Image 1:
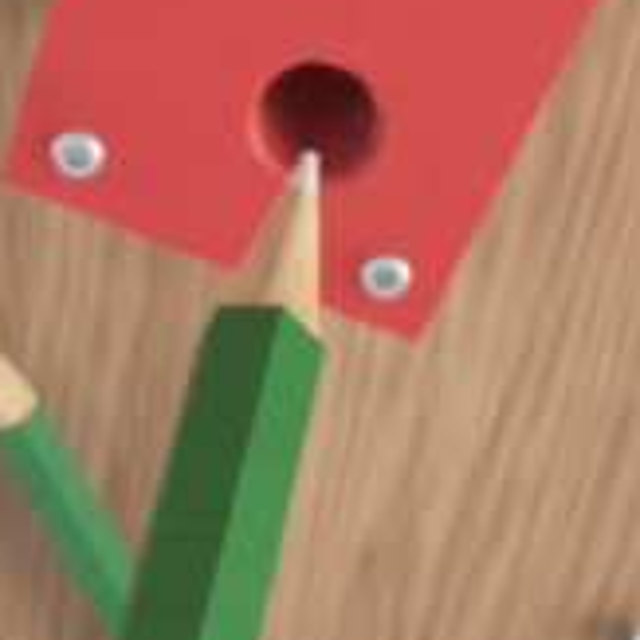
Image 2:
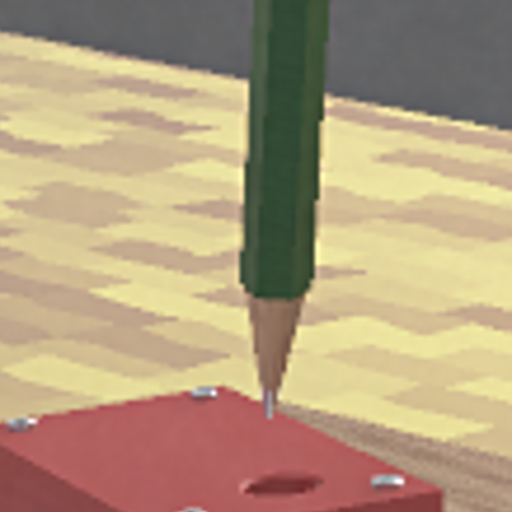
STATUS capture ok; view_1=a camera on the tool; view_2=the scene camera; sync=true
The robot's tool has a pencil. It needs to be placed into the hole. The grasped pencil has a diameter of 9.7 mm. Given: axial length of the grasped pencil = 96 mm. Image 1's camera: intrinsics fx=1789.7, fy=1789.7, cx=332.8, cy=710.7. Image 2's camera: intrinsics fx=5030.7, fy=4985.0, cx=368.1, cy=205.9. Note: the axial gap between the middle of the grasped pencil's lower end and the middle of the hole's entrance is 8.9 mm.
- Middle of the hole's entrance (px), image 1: (316, 125)
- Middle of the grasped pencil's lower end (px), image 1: (309, 156)
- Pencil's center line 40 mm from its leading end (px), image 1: (204, 571)
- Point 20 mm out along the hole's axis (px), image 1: (298, 250)
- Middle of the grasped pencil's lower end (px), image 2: (268, 417)
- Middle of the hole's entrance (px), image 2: (281, 484)
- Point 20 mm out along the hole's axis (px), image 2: (272, 338)
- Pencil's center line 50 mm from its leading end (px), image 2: (287, 77)
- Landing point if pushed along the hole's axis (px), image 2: (272, 482)
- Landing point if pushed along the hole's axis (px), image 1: (317, 104)

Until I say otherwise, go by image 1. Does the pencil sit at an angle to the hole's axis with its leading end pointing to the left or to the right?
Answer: Right

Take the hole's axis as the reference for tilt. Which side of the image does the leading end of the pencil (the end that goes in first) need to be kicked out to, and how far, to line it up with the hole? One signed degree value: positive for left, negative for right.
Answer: 4.2°

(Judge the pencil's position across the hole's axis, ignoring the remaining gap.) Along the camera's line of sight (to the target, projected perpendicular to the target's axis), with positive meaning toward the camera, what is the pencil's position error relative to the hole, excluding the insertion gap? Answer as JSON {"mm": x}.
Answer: {"mm": 1.7}

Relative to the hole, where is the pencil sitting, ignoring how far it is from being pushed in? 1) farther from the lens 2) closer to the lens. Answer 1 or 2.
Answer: 2

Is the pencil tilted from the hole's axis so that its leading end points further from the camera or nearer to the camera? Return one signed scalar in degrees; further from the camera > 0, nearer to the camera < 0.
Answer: -15.2

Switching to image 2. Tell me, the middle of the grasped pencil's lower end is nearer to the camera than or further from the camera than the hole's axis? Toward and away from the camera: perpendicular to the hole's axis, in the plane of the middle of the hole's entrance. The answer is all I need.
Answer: Further

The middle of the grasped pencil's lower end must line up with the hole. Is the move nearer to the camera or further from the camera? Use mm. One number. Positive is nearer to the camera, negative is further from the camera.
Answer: 1.2
